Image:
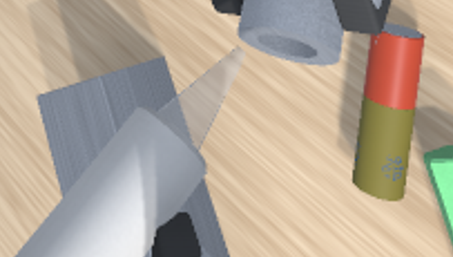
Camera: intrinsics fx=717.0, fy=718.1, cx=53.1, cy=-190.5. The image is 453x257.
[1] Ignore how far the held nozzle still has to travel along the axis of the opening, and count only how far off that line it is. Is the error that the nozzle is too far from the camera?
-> Yes

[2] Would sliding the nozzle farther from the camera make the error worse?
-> Yes

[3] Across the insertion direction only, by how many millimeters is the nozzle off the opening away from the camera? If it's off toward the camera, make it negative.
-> +6.3 mm

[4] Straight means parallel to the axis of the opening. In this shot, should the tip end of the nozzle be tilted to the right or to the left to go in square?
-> It should be tilted to the left.

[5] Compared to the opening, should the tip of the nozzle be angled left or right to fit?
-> Left.

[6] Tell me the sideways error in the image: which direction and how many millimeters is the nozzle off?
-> Left, 7.1 mm

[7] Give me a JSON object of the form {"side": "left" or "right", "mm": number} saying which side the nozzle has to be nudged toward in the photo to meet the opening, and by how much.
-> {"side": "right", "mm": 7.1}
